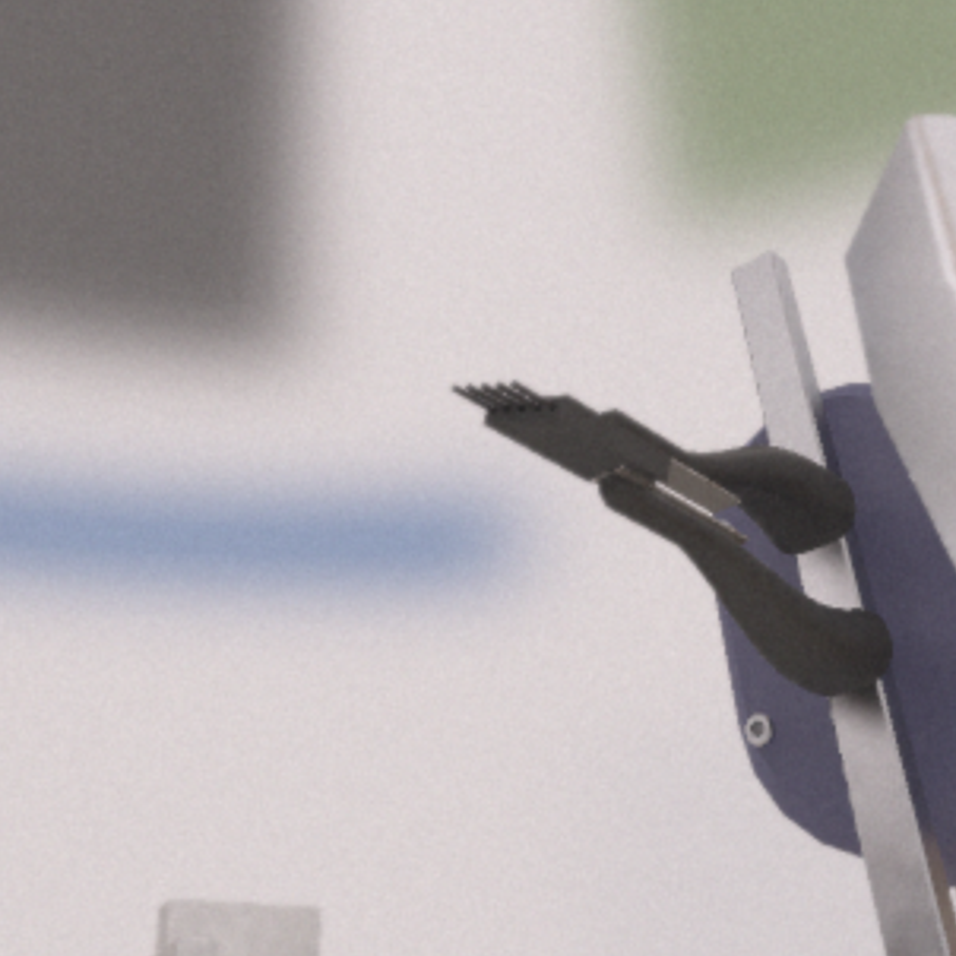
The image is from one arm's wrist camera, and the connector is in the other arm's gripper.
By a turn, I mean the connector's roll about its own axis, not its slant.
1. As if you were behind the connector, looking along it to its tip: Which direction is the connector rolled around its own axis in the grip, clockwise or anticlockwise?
Anticlockwise
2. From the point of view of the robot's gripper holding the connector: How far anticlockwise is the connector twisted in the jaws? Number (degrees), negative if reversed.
22
